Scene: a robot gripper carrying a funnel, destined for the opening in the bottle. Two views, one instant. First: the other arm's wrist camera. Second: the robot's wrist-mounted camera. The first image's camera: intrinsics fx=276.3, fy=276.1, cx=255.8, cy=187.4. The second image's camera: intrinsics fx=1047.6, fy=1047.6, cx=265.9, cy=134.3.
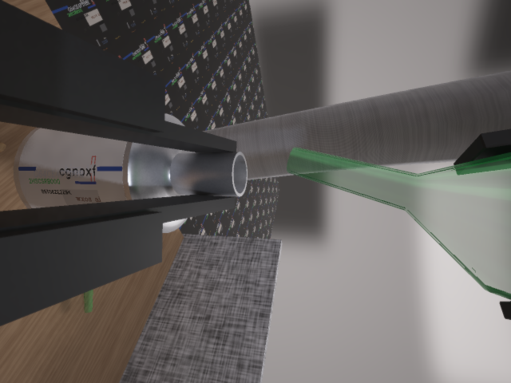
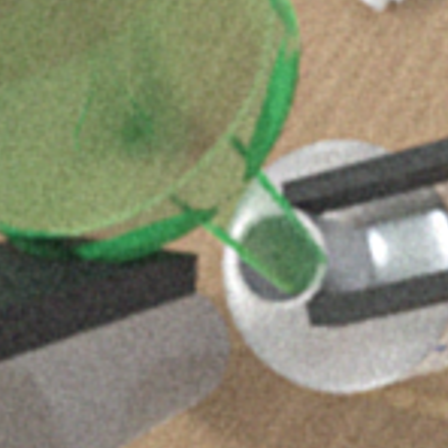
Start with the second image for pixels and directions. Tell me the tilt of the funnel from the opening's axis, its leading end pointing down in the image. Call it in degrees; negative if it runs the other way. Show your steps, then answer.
Leading end at [298, 265]
50 mm back along its center line: [201, 165]
If it were straight, that would be at [182, 257]
The difference has a component of 93.4 px up in the image
At about 6.5 px/mm, that's 93.4 / 6.5 = 14.4 mm
Its rear end leans asin(14.4 / 50) = 17° that way, so its leading end points down in the image
Answer: 17

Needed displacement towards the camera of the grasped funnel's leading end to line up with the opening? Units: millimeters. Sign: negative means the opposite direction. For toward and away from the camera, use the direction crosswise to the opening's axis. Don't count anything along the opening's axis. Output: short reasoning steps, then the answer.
The second image: leading end at [298, 265], opening at [277, 258]
The first image: leading end at [291, 159], opening at [240, 174]
Let g be the gap along the axis, d the offset away from the second image's camera, and s the offset downward in the second image
s ≈ 1.1 mm
In the second image it looks -4.2 mm out along the axis: 0.37 g + 0.93 d - 0.01 s = -4.2
In the first image it looks 22.4 mm out along the axis: 0.94 g + 0.32 d + 0.11 s = 22.4
Solving: g = 29.2 mm, d = -16.1 mm
Answer: -16.1
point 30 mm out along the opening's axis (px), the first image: [298, 174]
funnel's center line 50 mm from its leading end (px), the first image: [418, 194]
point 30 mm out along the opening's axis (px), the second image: [222, 254]
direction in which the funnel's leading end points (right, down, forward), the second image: [0.33, 0.42, 0.85]
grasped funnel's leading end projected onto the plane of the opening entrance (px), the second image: [345, 269]
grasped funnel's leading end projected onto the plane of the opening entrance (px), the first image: [229, 160]

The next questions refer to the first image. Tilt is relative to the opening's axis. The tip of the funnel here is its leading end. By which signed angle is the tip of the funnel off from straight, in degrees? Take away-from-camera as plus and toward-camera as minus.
+7°

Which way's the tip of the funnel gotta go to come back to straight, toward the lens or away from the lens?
Toward
